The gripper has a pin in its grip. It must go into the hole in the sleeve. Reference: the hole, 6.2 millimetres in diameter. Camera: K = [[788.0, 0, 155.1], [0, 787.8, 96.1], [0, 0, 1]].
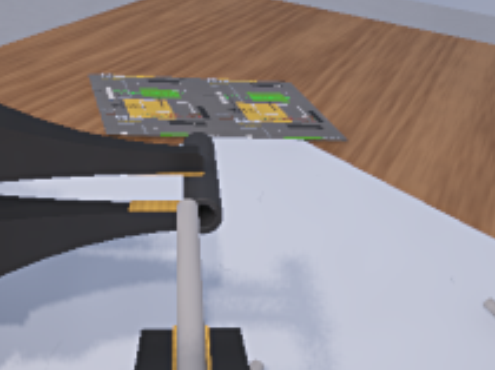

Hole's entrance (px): [203, 216]
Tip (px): [187, 208]
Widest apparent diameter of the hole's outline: 24 px
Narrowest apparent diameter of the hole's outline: 22 px
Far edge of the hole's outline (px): [203, 227]
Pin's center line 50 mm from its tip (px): [190, 329]
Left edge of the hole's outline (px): [191, 217]
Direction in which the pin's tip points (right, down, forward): [0.03, -0.30, 0.95]
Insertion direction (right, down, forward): [0.03, -0.30, 0.95]
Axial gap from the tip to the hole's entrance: 10.1 mm
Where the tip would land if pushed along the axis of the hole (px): [186, 191]
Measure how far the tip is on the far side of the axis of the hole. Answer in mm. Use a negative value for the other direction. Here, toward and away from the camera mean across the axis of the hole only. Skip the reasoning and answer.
-7.4
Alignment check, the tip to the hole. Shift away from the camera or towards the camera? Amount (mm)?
Away, 7.4 mm
